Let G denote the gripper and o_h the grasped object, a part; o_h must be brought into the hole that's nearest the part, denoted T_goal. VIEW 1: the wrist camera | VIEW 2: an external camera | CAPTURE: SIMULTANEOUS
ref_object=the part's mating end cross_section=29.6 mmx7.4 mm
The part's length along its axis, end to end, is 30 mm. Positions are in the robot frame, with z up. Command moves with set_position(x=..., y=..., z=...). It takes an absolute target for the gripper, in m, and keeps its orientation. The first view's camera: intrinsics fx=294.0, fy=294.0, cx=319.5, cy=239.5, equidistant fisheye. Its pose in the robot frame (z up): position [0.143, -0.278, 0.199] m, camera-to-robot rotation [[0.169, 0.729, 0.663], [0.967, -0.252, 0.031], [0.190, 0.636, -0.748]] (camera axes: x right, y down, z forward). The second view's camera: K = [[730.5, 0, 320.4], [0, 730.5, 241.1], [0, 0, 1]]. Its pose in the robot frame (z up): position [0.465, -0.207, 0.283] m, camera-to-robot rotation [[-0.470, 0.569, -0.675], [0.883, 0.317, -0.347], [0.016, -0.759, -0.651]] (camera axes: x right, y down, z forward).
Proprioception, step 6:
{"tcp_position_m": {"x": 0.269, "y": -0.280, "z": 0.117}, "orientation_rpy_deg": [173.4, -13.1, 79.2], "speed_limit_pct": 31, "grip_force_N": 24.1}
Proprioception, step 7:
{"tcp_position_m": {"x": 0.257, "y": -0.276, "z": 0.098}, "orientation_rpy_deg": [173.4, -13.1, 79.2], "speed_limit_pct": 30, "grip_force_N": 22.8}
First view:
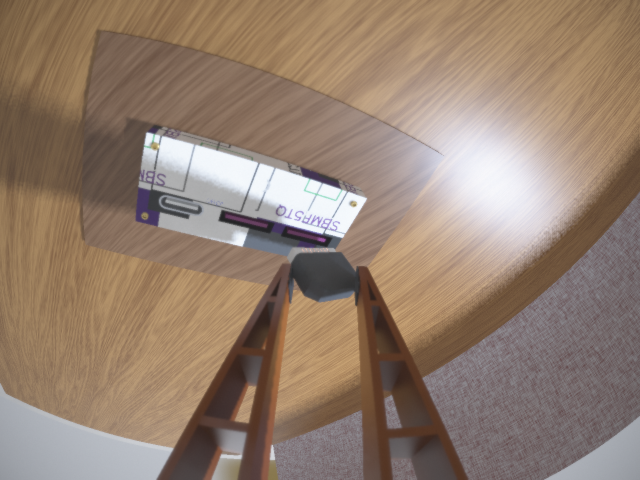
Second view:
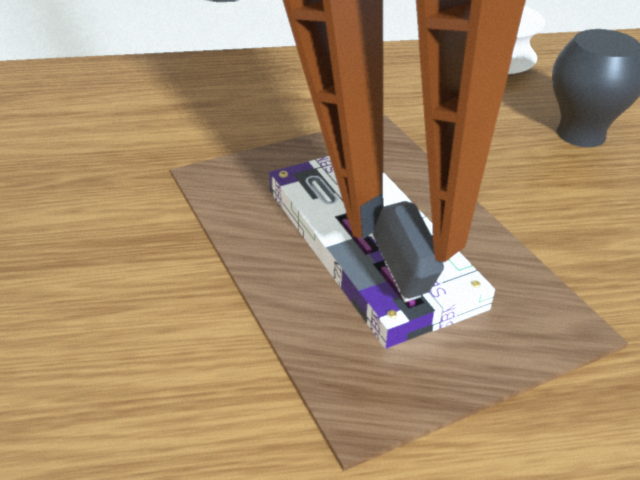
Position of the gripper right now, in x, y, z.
{"x": 0.257, "y": -0.276, "z": 0.098}

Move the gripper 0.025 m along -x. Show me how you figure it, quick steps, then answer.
Now at {"x": 0.257, "y": -0.276, "z": 0.098}
Move by {"x": -0.025, "y": 0.000, "z": 0.000}
x: 0.257 - 0.025 = 0.232
y: -0.276 + 0.000 = -0.276
z: 0.098 + 0.000 = 0.098
Answer: set_position(x=0.232, y=-0.276, z=0.098)

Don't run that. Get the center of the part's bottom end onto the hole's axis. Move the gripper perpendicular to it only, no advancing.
set_position(x=0.254, y=-0.276, z=0.098)

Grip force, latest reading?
22.8 N
